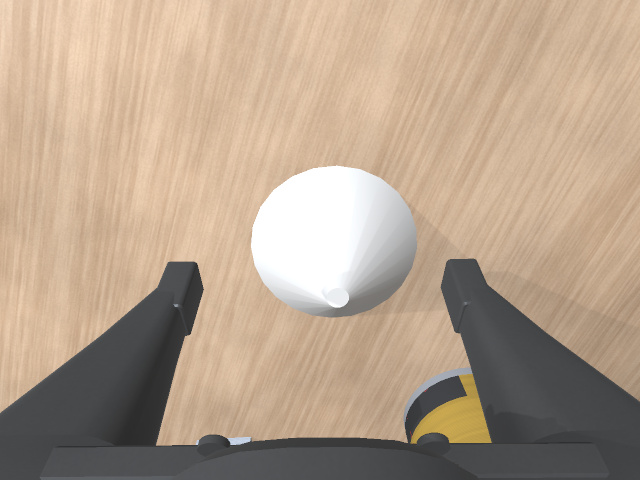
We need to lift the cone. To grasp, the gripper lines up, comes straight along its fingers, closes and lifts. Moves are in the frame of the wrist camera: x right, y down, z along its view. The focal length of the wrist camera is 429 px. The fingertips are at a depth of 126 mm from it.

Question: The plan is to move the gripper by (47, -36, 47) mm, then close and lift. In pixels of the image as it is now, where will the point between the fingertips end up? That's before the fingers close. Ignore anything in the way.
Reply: (437, 176)

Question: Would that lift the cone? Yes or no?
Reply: No
